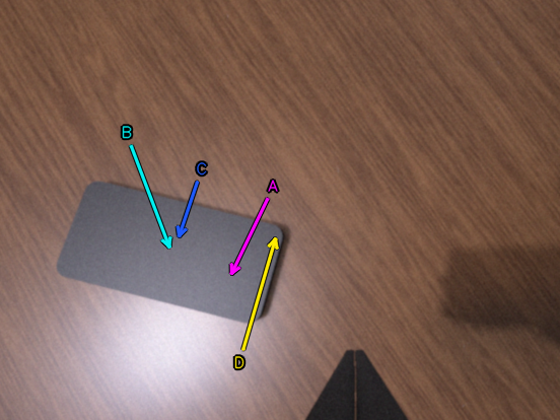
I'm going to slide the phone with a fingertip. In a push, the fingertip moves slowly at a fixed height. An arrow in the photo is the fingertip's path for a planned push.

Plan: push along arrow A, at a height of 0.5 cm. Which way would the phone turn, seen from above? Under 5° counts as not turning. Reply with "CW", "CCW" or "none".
CW
